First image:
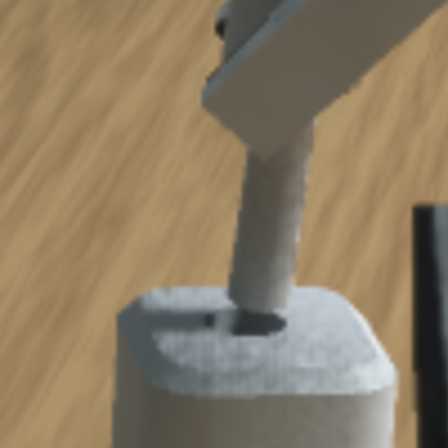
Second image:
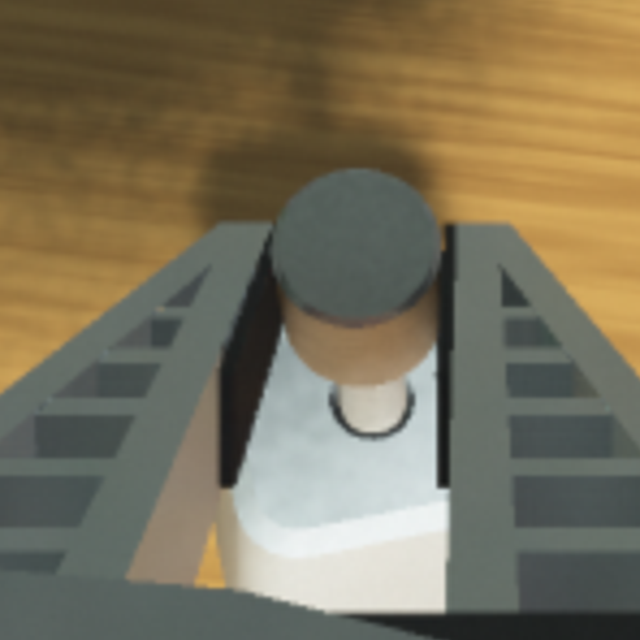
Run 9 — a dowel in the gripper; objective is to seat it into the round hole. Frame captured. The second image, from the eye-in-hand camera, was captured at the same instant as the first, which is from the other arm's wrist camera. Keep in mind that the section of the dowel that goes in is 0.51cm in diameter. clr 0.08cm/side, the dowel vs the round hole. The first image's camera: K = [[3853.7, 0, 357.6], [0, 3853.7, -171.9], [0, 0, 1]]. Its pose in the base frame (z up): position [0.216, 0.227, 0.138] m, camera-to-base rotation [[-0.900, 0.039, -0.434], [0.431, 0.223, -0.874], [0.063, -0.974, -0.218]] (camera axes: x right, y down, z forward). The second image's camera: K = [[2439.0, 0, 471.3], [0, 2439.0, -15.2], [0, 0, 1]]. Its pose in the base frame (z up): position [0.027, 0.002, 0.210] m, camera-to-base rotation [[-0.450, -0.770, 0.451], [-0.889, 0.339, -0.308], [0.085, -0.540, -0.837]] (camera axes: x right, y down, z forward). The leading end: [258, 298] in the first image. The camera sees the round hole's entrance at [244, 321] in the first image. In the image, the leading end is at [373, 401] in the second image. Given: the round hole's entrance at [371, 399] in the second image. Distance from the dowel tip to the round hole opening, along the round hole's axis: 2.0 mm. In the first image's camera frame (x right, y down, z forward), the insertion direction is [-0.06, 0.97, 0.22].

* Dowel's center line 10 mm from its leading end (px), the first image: [275, 184]
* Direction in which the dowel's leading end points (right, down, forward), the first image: [-0.14, 0.94, 0.30]
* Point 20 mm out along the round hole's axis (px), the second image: [386, 288]
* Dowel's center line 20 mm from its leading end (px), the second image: [363, 309]
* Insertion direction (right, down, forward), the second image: [-0.08, 0.54, 0.84]
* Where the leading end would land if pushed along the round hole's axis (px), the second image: [371, 411]
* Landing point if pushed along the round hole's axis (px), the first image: [256, 322]
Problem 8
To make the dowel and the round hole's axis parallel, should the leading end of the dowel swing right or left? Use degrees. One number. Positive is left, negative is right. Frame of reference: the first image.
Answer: -4
